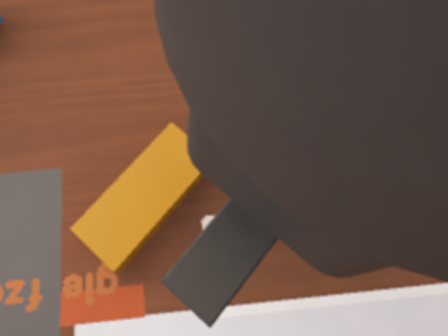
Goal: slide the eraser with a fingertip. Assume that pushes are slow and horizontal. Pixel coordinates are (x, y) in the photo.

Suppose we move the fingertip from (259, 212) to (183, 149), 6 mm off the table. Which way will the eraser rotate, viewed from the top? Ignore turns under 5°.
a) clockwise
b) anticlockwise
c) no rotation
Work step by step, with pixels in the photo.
In the photo, it goes mostly left.
The center of mass is at (145, 195).
The push's line passes above the center of mass.
Pushing left, above the center of mass, turns it counterclockwise.
Answer: b
